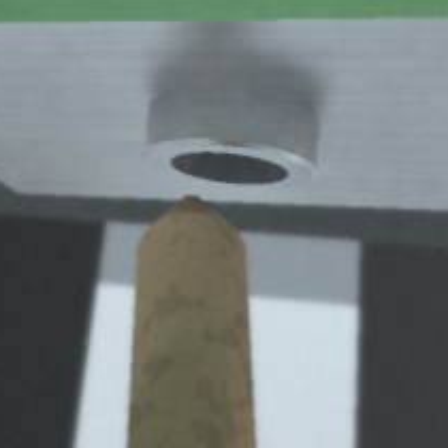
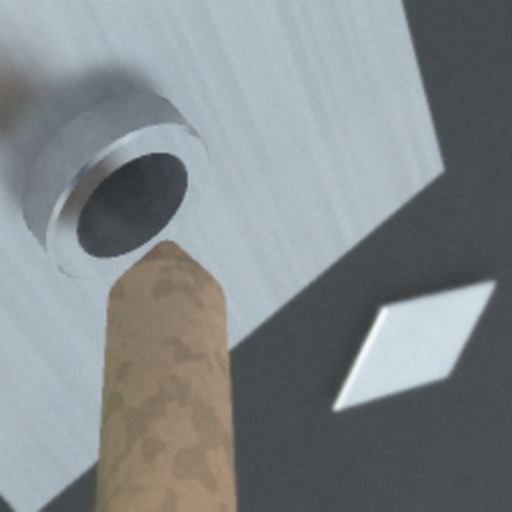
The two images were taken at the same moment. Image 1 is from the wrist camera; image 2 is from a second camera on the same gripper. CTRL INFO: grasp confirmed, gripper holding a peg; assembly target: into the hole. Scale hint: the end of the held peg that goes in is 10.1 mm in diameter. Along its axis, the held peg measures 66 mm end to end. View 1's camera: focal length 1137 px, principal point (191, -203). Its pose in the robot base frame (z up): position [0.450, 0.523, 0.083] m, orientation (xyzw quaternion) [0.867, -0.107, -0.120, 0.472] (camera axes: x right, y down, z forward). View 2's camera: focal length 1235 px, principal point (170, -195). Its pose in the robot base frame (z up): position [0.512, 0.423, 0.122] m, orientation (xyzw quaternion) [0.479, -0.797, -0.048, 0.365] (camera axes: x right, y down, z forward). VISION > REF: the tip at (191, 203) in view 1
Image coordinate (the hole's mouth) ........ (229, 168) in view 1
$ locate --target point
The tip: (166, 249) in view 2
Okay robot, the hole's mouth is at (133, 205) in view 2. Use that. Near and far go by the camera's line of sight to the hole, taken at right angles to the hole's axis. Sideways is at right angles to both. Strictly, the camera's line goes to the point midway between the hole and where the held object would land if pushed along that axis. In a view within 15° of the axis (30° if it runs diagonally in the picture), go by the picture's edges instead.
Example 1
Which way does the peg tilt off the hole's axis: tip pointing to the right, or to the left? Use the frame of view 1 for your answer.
Left

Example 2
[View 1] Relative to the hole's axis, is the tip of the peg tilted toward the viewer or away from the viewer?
Away

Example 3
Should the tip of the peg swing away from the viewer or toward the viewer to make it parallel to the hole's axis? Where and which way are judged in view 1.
Toward

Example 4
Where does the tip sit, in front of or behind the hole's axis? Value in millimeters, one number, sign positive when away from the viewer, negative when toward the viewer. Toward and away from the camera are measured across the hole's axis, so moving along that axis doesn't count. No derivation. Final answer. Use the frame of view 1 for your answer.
1

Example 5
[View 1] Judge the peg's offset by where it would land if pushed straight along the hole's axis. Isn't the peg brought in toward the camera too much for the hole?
No
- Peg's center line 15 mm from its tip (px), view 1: (191, 336)
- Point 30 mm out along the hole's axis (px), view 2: (347, 481)
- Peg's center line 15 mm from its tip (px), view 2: (166, 394)
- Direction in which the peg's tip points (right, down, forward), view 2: [0.00, -0.44, 0.90]
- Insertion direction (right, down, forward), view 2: [-0.54, -0.43, 0.73]
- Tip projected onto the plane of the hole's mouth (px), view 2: (147, 224)
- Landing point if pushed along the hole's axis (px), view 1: (195, 168)
